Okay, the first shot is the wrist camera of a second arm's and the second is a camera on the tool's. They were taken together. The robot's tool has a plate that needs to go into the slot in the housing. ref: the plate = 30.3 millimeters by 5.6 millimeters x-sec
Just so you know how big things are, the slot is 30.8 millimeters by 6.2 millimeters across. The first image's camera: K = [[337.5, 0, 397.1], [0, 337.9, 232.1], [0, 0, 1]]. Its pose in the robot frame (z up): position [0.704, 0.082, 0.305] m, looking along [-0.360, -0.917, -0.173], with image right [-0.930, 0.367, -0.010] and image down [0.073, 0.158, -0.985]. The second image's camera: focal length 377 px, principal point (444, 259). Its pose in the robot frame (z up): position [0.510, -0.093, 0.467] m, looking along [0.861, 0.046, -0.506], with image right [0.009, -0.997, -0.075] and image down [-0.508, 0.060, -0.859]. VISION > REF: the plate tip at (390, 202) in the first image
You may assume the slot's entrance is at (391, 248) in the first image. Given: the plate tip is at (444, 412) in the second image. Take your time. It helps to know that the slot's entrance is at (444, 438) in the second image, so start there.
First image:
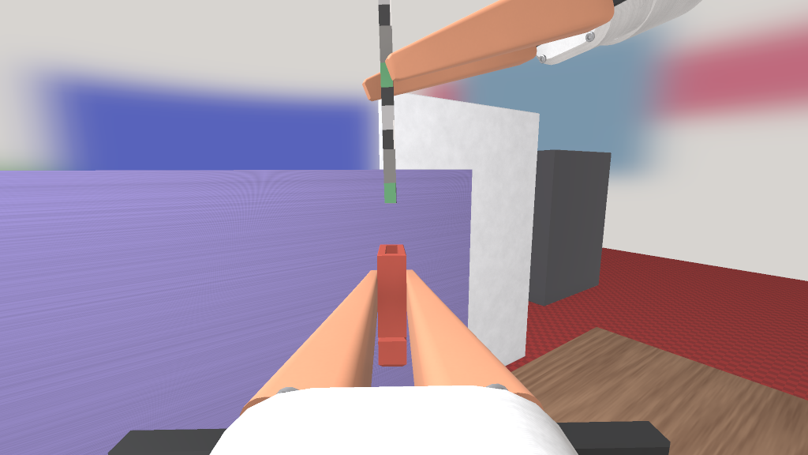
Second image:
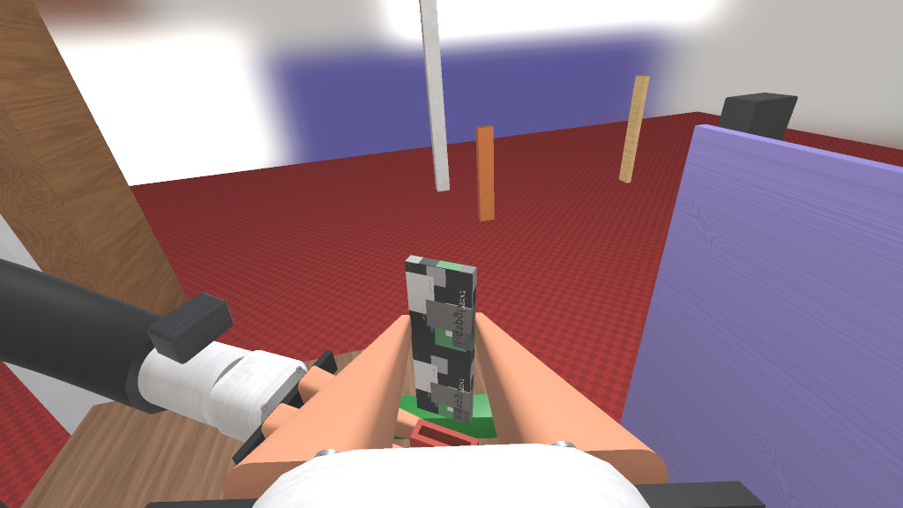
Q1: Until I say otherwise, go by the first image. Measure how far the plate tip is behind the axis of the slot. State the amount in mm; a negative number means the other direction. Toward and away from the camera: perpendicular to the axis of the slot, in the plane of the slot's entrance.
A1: 0
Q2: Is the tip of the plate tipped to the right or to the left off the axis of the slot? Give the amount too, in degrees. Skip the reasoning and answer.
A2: 1° right
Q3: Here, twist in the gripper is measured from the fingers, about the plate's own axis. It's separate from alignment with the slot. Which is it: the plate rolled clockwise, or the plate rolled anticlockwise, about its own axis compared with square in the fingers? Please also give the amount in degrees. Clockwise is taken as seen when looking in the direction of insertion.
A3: 23° clockwise
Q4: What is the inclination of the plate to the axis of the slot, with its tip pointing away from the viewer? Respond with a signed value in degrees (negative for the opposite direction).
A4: 2
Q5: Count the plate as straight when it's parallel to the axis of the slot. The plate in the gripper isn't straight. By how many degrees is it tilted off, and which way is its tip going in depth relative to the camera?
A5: 2°, tip away from the camera
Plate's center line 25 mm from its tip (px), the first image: (389, 151)
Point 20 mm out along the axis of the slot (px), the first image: (391, 209)
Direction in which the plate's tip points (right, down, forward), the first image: [0.03, 0.99, 0.12]
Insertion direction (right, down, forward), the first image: [0.01, 1.00, 0.09]
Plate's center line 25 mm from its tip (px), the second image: (443, 380)
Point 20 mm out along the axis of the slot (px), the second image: (444, 416)
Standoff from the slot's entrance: 24 mm
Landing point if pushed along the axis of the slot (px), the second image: (444, 437)
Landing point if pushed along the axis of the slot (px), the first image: (391, 248)
